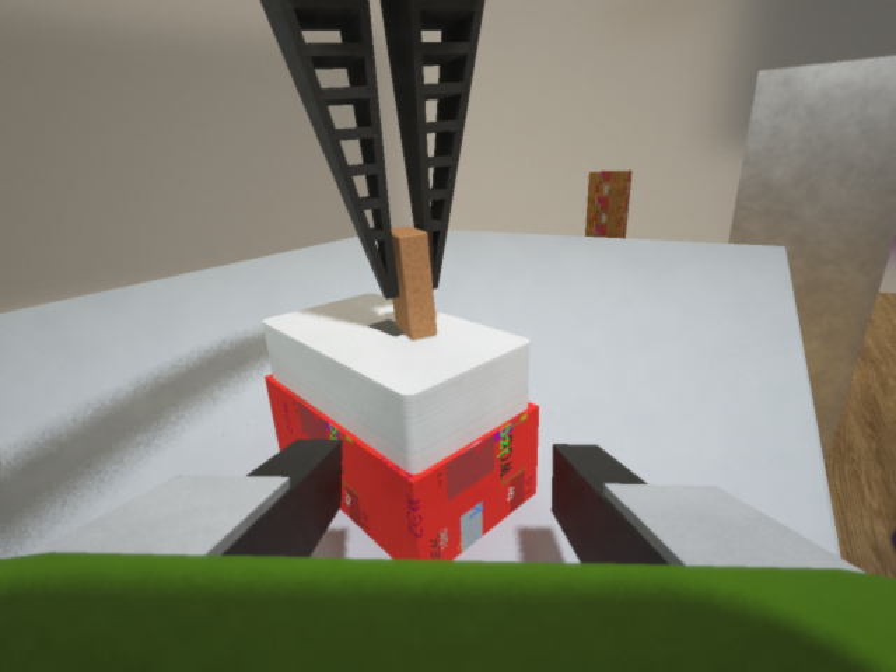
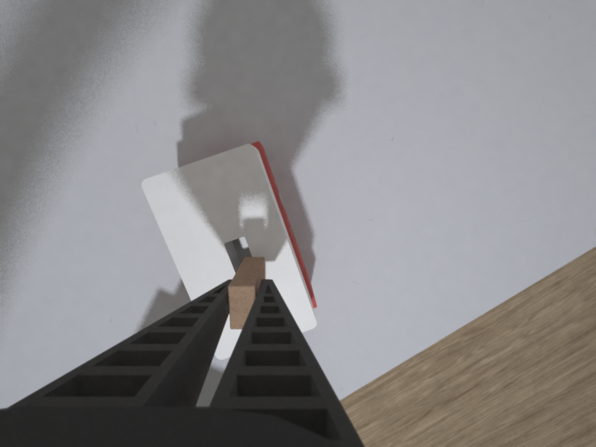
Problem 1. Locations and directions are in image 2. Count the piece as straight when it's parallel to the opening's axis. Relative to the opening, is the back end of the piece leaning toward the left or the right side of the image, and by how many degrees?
Toward the left side, 3 degrees
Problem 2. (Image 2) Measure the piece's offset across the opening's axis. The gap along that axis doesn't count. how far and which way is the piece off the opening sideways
10.0 mm right
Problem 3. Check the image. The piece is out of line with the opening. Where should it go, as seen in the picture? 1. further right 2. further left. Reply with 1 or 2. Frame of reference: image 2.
2
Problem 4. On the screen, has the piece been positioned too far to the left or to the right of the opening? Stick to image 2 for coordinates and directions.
It has been positioned too far to the right.
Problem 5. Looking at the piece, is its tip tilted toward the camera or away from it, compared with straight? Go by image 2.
toward
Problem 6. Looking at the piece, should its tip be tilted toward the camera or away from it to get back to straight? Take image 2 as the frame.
away
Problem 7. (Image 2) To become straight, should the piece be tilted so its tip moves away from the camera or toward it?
It should be tilted so its tip moves away from the camera.
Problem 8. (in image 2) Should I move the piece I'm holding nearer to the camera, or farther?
I should move it nearer.
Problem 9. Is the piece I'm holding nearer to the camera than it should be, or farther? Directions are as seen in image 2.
It's farther than it should be.
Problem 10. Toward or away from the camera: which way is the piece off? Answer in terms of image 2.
Away from the camera
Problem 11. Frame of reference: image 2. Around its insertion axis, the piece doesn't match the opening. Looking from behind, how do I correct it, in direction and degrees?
Counter-clockwise by 19°
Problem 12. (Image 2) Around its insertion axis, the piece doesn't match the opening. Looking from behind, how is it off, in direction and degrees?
Clockwise by 19°
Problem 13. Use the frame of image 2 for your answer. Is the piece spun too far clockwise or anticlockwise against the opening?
clockwise
